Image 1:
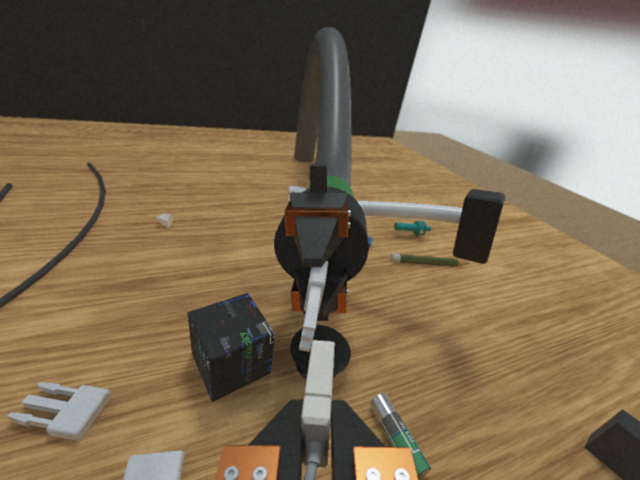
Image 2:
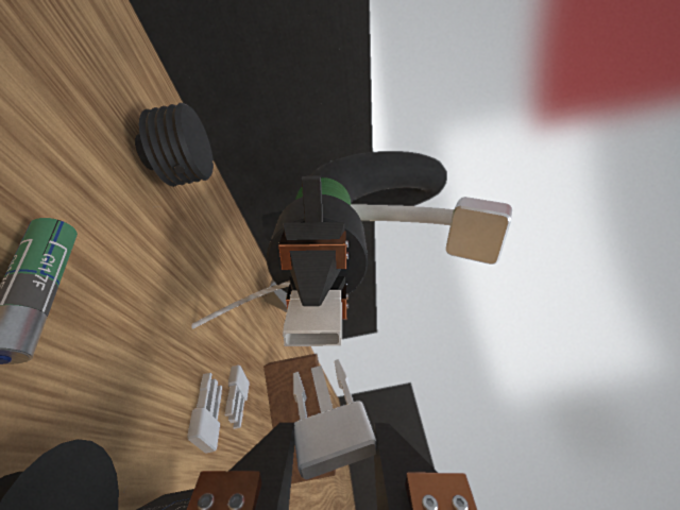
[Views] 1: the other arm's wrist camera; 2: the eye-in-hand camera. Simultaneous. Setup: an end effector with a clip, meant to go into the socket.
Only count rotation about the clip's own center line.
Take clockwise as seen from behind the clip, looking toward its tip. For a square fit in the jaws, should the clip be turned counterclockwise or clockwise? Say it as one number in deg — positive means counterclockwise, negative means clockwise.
-10.9

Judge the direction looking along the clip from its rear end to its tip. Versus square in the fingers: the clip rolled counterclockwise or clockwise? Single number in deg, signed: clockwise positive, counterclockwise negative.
-10.9

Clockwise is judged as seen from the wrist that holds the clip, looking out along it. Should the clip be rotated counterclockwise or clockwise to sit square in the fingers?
clockwise

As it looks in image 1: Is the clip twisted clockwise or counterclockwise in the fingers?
clockwise
